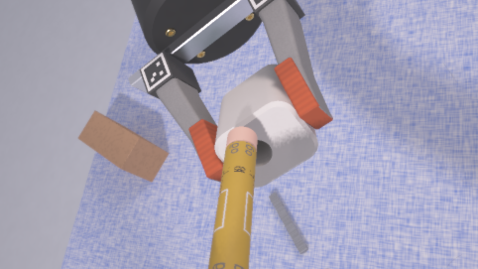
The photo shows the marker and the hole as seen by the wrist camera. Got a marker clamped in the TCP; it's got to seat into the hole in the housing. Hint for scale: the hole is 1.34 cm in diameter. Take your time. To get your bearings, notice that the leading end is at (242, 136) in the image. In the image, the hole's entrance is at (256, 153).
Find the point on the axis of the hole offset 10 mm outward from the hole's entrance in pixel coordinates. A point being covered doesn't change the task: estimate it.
(256, 166)

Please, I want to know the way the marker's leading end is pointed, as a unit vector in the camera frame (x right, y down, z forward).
[0.07, -0.65, 0.76]

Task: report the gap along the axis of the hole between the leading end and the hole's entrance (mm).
9.5 mm

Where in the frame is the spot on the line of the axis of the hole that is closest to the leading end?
(256, 165)

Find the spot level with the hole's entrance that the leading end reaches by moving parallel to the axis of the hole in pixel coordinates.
(243, 125)

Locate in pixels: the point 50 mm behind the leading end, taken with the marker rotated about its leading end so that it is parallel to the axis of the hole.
(239, 219)

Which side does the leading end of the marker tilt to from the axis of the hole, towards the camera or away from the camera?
Towards

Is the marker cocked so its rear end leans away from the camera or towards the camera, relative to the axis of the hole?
Away

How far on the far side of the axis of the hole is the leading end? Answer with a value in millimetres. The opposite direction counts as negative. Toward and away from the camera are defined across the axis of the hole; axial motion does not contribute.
-13.5

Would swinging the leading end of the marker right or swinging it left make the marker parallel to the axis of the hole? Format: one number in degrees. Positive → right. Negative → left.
-3

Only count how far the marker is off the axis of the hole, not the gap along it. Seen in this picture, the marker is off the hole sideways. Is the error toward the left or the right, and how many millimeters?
Toward the left, 5.9 mm

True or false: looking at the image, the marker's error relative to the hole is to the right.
False

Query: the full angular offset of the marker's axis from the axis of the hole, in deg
12 degrees
